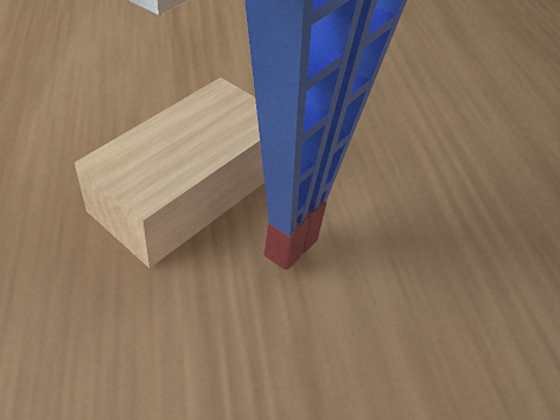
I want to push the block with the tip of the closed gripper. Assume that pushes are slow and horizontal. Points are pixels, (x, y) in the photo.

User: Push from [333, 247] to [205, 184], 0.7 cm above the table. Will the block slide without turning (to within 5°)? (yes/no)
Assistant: yes
